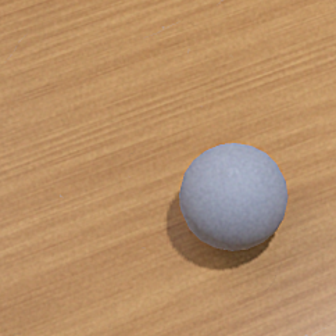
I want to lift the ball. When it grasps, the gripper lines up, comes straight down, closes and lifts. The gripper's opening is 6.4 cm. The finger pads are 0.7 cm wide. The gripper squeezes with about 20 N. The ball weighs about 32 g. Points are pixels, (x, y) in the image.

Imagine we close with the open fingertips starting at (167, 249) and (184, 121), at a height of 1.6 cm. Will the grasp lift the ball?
No
